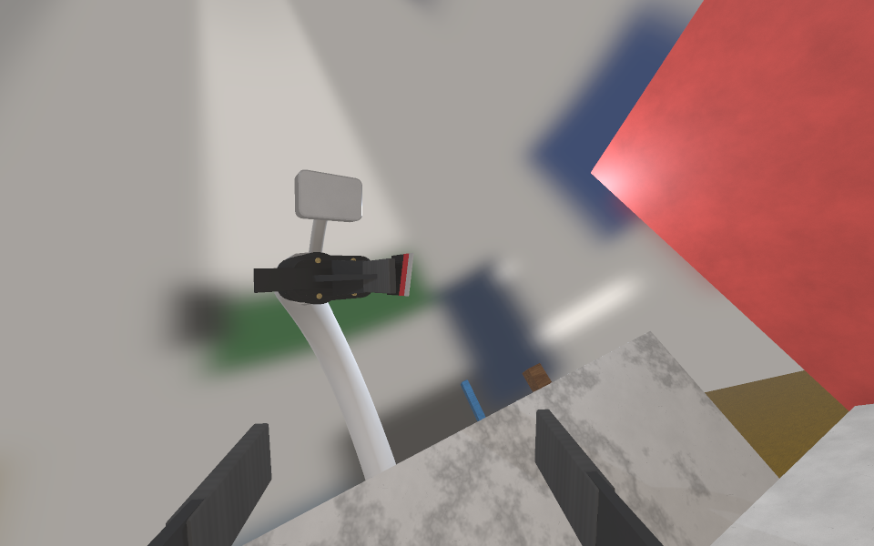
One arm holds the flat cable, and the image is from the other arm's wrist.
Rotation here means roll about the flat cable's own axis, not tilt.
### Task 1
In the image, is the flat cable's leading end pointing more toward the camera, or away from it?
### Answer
toward
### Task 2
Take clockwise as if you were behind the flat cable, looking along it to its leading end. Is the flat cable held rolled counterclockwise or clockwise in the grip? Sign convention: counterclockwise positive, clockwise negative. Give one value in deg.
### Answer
10
